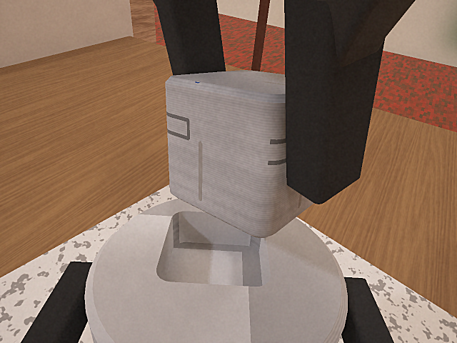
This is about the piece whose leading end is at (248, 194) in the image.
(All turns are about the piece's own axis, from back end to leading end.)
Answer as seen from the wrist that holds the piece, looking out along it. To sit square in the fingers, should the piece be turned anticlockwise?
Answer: no

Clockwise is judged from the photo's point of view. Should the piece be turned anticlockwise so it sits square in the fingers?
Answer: no
